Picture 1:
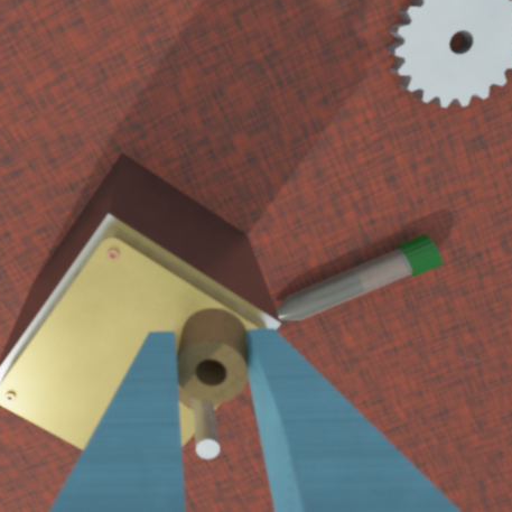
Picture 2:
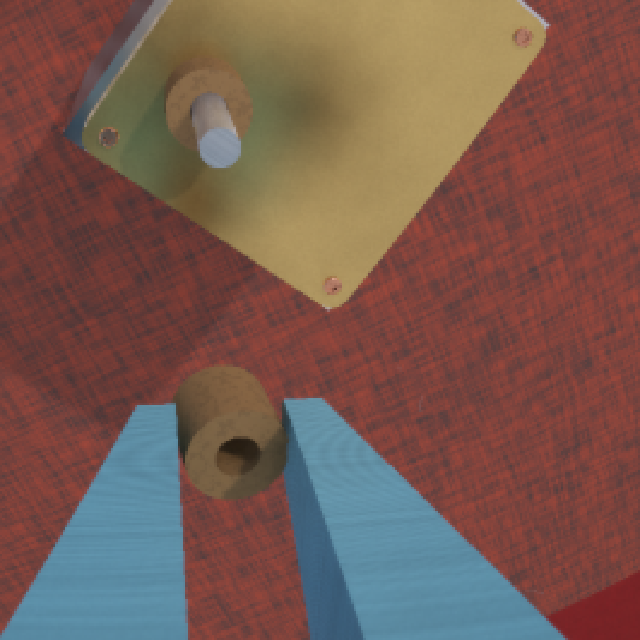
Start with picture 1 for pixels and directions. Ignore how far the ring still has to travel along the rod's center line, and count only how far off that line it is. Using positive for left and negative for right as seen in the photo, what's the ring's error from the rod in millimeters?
-6.0 mm
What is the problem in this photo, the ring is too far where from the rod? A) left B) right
B
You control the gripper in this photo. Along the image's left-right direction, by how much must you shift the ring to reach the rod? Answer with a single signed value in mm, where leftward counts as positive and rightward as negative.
+6.0 mm
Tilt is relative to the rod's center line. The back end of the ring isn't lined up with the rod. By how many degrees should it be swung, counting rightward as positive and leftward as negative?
+8°
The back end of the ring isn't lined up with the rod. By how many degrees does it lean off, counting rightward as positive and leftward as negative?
-8°
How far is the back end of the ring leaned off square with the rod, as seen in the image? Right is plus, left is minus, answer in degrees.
-8°
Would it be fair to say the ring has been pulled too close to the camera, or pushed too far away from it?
pulled
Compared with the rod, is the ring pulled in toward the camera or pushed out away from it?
Pulled in
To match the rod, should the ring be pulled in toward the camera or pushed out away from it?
Pushed out
